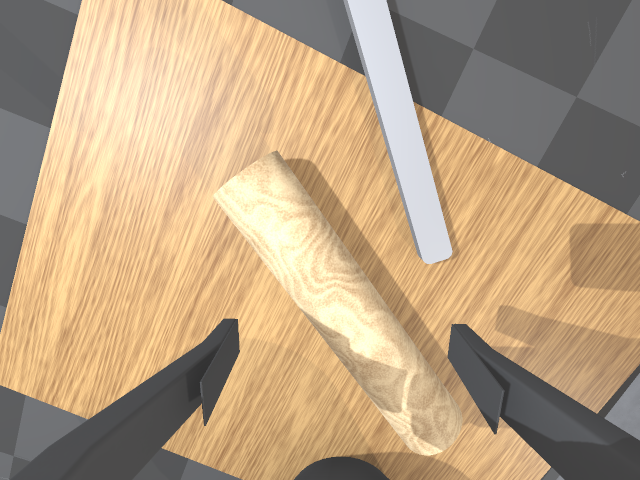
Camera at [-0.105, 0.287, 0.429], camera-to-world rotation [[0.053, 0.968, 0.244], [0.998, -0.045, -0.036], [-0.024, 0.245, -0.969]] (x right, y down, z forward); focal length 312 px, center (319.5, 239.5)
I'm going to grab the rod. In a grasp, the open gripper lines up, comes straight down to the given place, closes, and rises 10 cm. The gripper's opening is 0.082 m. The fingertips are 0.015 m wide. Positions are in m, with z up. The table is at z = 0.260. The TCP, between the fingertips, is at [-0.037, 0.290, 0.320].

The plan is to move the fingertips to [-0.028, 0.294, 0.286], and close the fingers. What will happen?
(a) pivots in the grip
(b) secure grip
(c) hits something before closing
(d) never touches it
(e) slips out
e

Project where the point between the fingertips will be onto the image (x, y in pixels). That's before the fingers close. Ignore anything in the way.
[347, 317]

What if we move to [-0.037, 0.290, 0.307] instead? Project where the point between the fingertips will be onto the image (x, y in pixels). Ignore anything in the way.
[342, 321]

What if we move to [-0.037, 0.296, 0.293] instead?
[352, 306]
